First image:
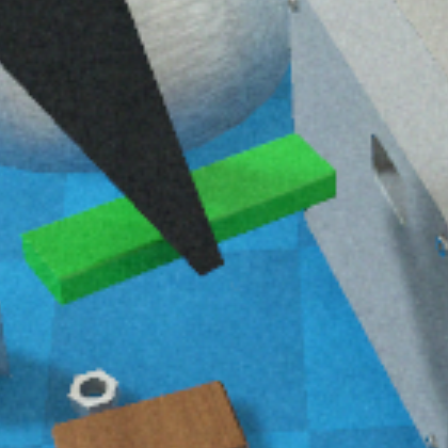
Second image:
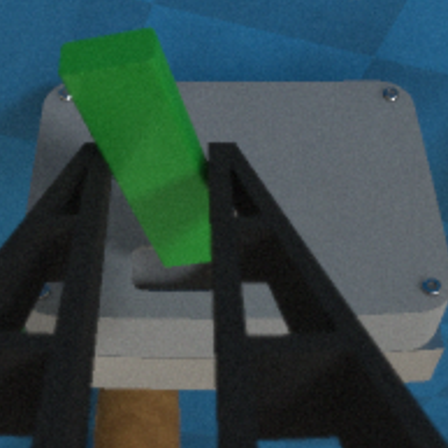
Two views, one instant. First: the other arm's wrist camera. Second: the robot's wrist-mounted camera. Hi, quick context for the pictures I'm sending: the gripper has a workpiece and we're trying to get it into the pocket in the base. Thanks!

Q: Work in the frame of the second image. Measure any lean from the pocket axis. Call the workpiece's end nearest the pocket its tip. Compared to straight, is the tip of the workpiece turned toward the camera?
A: No

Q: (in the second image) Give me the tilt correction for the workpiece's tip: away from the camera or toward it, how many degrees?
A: Toward the camera, 5°

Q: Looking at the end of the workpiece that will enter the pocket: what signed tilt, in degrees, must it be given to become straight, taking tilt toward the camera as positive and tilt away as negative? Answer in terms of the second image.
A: 5°

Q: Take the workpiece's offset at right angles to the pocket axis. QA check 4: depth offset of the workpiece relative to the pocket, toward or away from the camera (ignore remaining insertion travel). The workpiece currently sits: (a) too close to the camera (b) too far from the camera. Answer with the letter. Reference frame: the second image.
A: a

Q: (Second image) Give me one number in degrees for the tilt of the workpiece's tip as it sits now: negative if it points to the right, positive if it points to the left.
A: -14°

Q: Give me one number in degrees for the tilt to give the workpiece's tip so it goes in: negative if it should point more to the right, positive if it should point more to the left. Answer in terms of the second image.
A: +14°

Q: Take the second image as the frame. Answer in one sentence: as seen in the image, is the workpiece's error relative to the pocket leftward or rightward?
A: Its error is rightward.

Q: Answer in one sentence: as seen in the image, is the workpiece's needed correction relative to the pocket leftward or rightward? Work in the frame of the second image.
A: Its needed correction is leftward.
